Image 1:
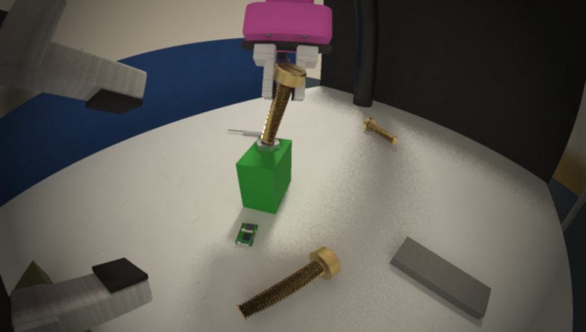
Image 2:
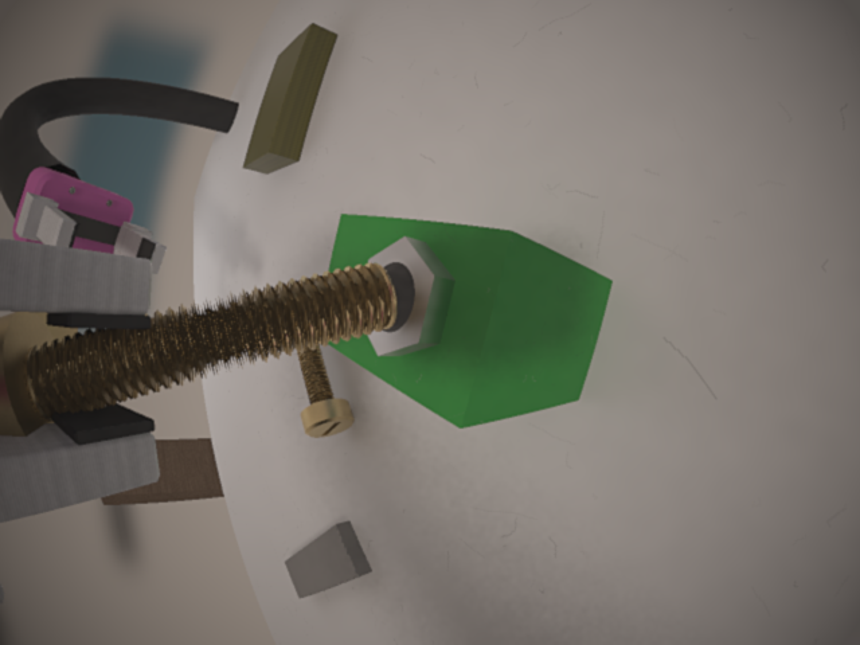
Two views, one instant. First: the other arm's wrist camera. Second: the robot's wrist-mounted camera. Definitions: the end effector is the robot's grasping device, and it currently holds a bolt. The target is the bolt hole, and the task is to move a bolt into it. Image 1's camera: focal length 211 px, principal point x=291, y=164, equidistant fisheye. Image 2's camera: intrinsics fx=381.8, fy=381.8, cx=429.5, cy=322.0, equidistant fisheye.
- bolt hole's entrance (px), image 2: x=391, y=296
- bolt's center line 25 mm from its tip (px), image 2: x=275, y=320
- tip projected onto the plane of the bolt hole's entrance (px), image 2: x=391, y=296
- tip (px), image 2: x=381, y=295
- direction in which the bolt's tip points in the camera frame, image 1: [-0.31, 0.65, 0.69]
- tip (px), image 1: x=267, y=139
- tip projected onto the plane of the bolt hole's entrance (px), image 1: x=267, y=141
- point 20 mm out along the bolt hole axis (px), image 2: x=314, y=286
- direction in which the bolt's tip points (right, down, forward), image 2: [0.83, -0.23, 0.51]
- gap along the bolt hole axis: 2.8 mm
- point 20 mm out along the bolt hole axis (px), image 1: x=267, y=125
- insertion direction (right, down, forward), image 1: [-0.01, 0.83, 0.55]
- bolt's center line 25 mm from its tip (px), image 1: x=273, y=122
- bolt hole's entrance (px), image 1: x=267, y=141

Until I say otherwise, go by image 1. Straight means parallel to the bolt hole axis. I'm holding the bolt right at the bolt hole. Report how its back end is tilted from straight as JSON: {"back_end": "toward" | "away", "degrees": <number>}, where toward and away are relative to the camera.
{"back_end": "toward", "degrees": 15}

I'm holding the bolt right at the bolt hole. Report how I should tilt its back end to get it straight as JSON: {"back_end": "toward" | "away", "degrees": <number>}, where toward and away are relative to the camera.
{"back_end": "away", "degrees": 15}

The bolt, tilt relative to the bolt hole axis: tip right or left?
left

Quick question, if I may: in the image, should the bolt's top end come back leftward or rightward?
It should come back 16° leftward.
